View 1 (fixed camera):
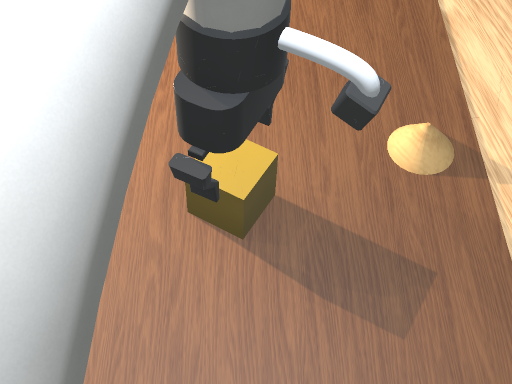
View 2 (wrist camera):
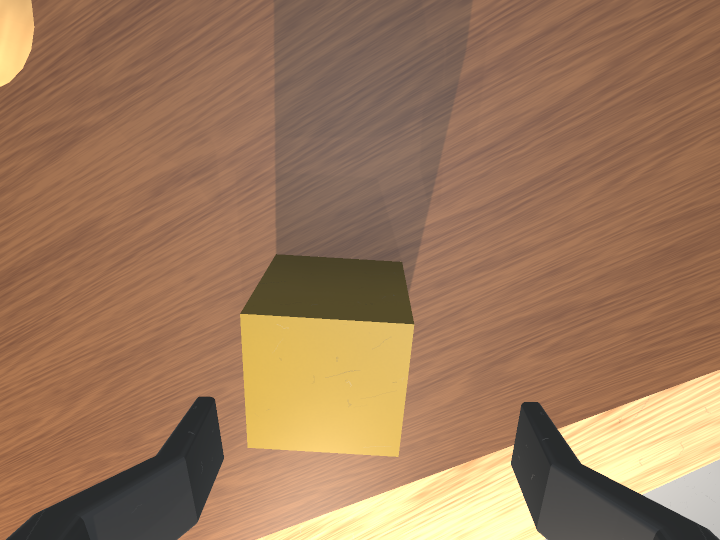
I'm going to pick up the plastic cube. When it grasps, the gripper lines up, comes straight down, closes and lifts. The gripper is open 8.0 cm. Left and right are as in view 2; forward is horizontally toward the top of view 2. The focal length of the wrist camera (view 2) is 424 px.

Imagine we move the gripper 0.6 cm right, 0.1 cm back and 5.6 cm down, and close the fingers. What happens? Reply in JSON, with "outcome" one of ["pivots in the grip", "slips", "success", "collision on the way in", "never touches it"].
{"outcome": "collision on the way in"}

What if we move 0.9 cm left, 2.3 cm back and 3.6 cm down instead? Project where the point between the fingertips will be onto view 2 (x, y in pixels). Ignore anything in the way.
(342, 409)

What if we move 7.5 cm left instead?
(92, 428)

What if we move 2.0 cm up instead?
(366, 498)

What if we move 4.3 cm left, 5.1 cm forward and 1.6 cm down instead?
(205, 231)
